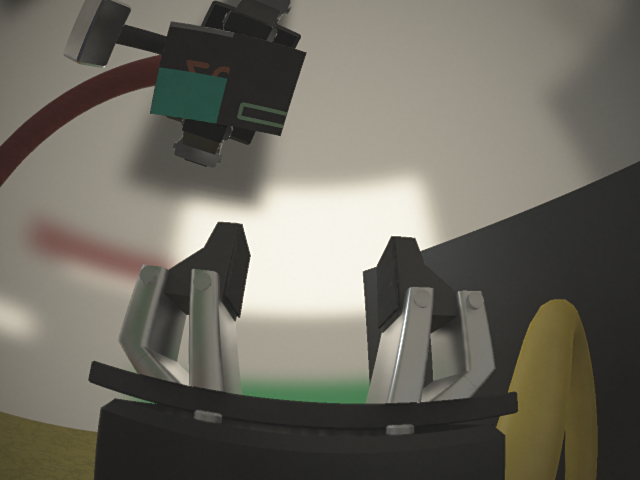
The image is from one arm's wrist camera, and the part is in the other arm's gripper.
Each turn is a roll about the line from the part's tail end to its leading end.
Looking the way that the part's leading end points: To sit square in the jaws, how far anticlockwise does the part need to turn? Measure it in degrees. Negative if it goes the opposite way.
8
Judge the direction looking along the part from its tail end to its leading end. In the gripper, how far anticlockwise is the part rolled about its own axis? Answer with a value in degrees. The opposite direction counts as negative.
-8
